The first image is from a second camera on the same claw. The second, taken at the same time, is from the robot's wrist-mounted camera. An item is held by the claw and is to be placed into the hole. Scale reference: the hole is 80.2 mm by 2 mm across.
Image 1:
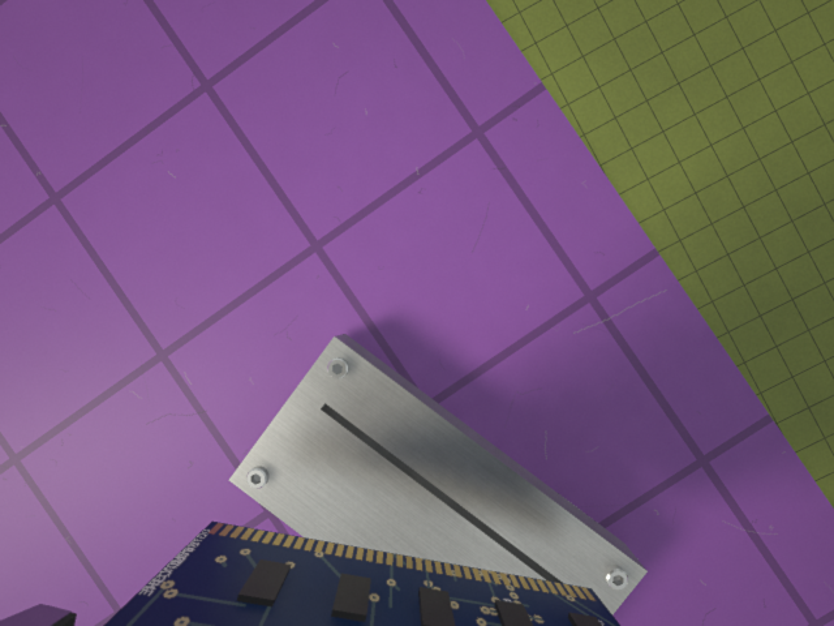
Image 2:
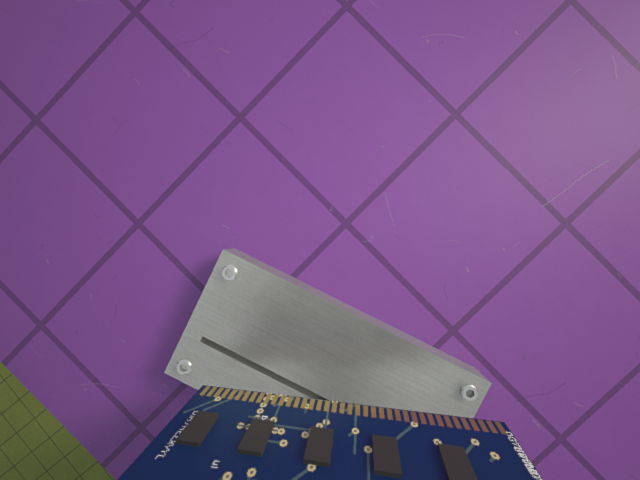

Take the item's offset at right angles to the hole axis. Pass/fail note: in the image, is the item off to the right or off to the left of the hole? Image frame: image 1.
Off to the left
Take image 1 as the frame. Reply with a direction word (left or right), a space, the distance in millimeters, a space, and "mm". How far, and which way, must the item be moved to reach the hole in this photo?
right 9.9 mm
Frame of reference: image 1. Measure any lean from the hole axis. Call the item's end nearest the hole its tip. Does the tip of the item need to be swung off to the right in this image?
Yes.
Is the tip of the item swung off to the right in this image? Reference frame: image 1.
No.
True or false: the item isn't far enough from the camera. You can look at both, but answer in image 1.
False
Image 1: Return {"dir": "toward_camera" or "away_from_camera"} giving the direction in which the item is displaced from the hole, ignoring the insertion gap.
{"dir": "away_from_camera"}
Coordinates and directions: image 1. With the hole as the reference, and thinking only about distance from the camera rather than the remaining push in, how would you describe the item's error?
Further from the camera than the target
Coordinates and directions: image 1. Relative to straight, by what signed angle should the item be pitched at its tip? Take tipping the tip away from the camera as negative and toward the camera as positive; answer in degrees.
+5°
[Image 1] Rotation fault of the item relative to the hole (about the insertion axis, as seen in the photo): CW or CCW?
CCW
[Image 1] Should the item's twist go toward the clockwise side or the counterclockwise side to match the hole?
clockwise
